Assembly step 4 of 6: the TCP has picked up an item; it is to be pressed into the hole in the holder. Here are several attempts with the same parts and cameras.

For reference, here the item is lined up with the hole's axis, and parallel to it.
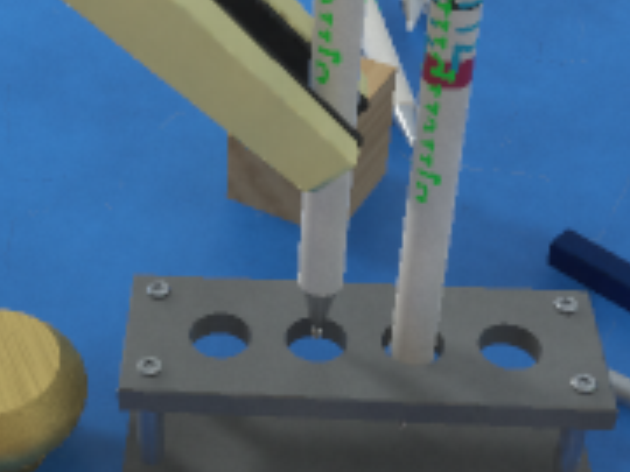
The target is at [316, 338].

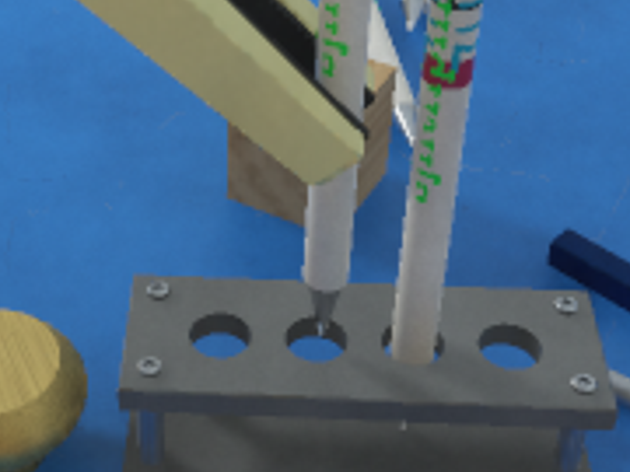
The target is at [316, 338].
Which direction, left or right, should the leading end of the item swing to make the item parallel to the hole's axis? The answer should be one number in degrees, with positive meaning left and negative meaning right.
0

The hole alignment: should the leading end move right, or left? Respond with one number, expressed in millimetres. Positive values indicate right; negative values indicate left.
-0.9
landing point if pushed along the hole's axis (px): [320, 343]
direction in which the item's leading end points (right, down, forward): [0.00, 0.81, 0.58]
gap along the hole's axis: 2.5 mm

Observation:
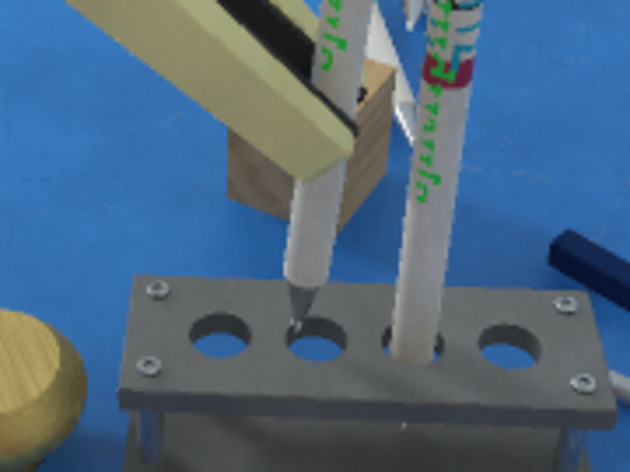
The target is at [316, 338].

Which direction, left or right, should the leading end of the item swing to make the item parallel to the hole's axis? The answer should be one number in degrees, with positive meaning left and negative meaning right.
-4

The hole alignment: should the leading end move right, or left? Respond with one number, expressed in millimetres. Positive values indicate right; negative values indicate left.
+3.9
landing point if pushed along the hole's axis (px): [296, 338]
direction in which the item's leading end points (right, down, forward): [-0.07, 0.82, 0.57]
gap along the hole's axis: 1.9 mm

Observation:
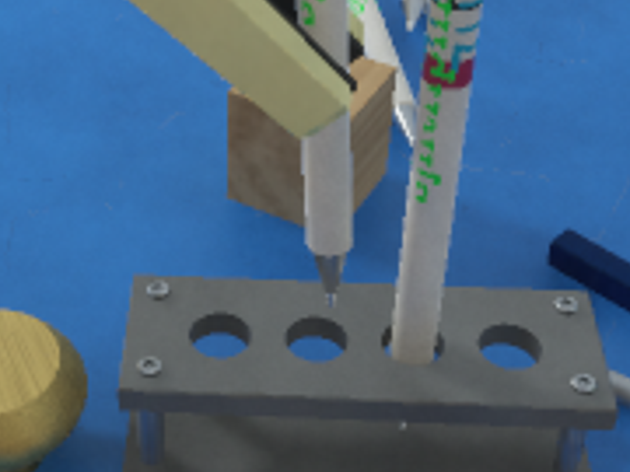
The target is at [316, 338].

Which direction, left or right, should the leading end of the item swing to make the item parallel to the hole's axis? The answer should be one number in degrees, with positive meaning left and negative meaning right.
+5

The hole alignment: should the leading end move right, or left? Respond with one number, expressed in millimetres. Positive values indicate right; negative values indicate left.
-2.4
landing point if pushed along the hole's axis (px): [328, 343]
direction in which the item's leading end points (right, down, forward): [0.07, 0.85, 0.53]
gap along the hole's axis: 10.1 mm

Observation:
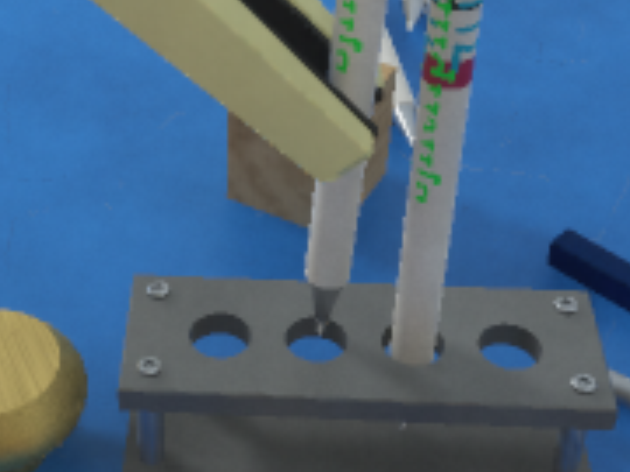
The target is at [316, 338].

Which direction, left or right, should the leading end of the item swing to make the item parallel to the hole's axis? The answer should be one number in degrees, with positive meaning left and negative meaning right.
-2

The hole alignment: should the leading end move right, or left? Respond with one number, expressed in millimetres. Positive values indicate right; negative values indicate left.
-0.6
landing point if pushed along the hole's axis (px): [319, 333]
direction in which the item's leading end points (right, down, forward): [-0.05, 0.83, 0.56]
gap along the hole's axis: 0.2 mm

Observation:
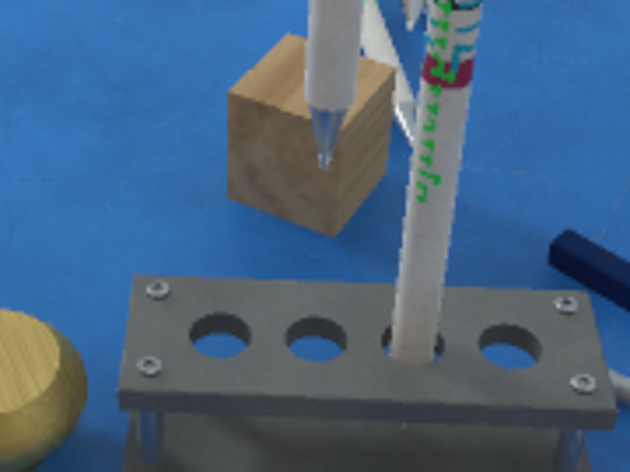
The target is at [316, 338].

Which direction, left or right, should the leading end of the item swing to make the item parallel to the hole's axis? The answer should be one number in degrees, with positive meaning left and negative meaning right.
0

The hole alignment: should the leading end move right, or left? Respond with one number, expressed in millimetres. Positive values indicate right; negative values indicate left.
+0.8
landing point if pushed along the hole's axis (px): [310, 369]
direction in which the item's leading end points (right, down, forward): [-0.01, 0.82, 0.58]
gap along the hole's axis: 48.0 mm

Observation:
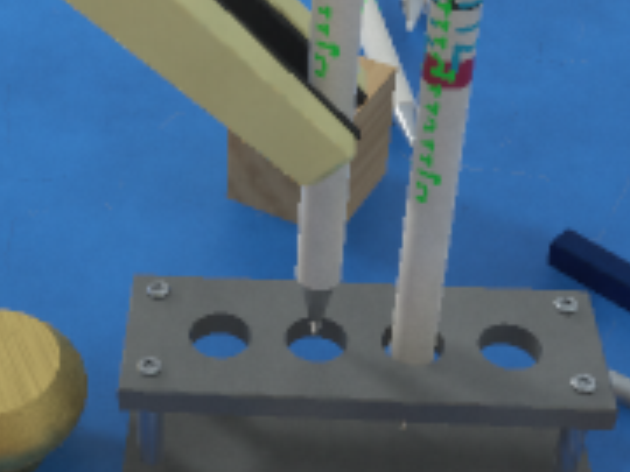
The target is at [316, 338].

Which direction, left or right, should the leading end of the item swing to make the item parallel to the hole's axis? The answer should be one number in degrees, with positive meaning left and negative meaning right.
0

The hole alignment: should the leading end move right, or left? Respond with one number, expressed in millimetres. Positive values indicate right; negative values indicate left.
+0.4
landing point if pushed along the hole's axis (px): [314, 336]
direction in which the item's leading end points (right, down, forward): [0.00, 0.81, 0.58]
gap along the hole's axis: 1.0 mm

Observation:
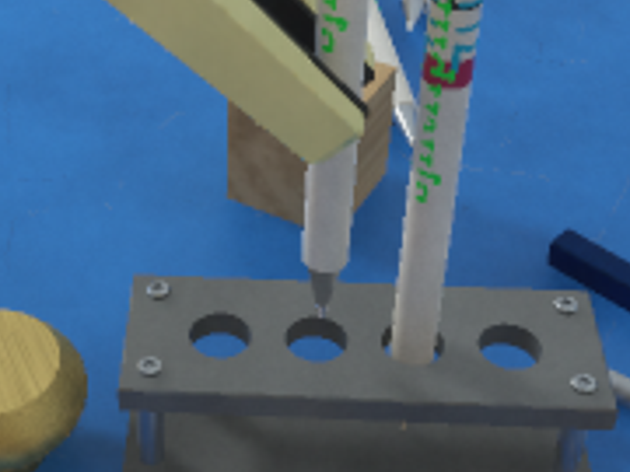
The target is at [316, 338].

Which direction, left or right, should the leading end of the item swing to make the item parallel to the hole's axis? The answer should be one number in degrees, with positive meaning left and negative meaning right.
0

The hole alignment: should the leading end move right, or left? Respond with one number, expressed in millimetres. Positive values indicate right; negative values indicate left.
-0.5
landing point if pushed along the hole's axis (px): [318, 344]
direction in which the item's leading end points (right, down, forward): [0.00, 0.81, 0.58]
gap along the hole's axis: 7.3 mm
